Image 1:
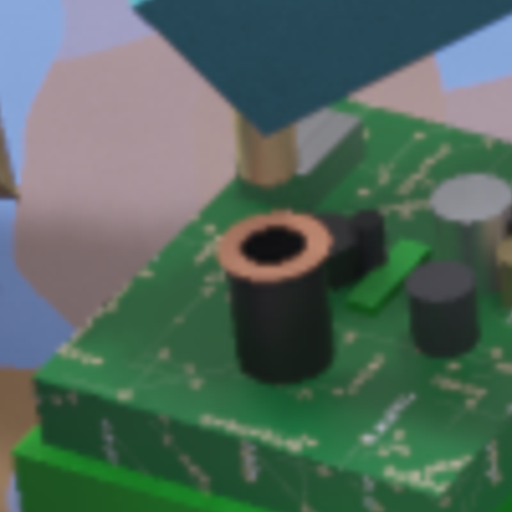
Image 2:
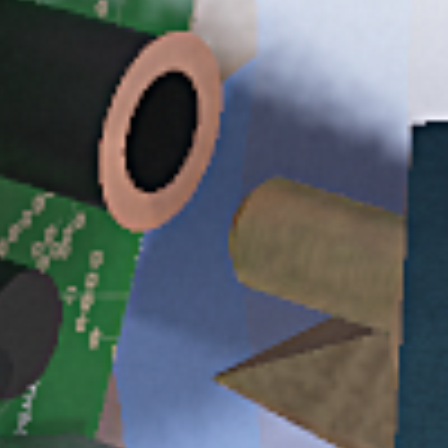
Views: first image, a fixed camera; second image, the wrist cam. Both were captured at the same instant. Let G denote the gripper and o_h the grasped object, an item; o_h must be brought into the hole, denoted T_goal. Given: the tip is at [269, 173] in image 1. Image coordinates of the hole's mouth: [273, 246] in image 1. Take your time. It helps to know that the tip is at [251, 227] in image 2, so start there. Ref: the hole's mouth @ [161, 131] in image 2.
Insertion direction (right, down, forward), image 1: [0.07, 0.83, 0.55]
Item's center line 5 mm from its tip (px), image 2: [337, 255]
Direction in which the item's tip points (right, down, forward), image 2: [-0.78, -0.29, 0.55]
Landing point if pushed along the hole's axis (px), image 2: [167, 201]
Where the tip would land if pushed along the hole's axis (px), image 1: [275, 220]
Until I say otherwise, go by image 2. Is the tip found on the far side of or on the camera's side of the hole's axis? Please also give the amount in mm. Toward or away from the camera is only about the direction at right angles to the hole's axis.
Far side, 2.3 mm
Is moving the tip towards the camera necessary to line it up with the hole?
Yes
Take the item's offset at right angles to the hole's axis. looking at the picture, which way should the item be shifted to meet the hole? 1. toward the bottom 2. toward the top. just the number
2
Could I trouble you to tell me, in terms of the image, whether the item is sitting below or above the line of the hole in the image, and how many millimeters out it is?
Below, 3.2 mm
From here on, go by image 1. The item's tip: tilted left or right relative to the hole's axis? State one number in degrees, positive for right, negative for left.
-0.8
